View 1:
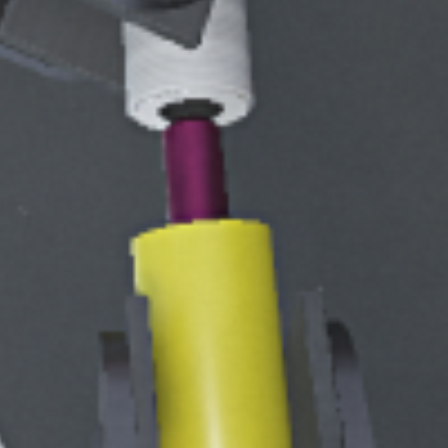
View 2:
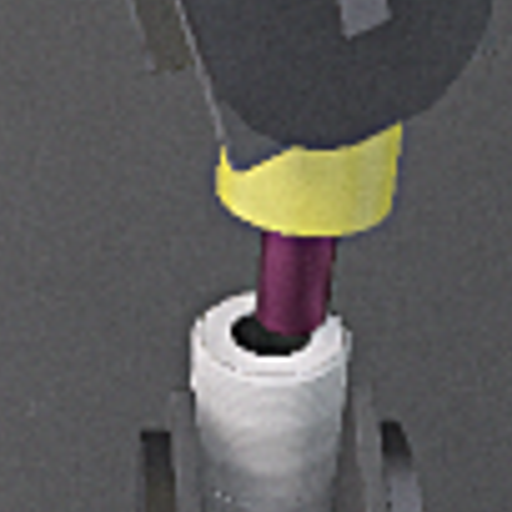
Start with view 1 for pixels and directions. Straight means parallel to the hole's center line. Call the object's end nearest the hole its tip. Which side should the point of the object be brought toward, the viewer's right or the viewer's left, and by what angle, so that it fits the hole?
The viewer's right, 2°

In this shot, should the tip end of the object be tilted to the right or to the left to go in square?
It should be tilted to the right.

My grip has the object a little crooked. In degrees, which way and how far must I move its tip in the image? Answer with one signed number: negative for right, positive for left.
-2°

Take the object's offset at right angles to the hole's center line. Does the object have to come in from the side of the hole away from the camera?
Yes

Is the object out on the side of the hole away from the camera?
Yes

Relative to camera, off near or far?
Far

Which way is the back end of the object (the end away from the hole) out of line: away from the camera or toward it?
Away from the camera
